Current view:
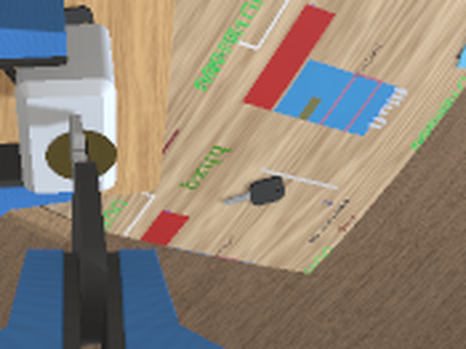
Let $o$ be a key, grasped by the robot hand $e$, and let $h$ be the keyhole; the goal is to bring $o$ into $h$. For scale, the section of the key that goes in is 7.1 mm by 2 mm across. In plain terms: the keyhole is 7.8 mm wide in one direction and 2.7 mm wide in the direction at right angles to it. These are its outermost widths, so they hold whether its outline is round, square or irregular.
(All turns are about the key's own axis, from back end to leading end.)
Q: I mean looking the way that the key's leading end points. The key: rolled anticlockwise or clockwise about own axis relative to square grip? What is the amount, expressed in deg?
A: 0 degrees
